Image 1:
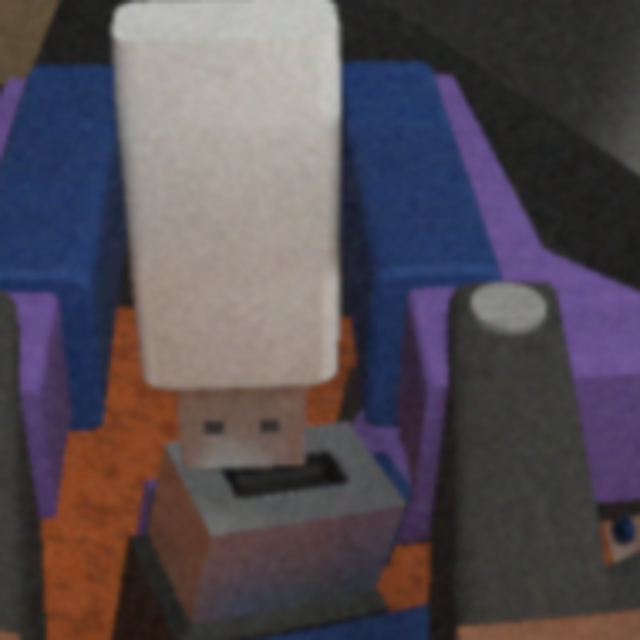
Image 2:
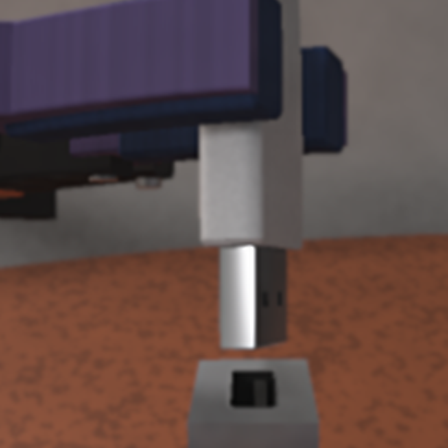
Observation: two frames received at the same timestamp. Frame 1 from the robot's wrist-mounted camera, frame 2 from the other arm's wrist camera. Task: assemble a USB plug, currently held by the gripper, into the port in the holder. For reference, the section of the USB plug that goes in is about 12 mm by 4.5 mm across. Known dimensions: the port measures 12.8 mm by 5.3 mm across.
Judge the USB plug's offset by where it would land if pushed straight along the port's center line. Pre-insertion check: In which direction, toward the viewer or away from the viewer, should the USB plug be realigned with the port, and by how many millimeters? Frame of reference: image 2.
Toward the viewer, 5 mm

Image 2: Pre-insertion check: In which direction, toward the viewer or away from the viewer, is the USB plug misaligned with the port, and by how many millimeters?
Away from the viewer, 5 mm

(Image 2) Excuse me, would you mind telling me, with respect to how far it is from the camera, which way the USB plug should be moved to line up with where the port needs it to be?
Nearer the camera

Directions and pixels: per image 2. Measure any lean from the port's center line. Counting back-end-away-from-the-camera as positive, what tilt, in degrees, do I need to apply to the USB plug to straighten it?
-13 degrees

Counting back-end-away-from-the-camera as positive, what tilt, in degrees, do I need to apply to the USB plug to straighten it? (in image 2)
-13 degrees

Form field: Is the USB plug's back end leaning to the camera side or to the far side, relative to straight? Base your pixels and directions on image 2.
The back end leans 13° to the far side.
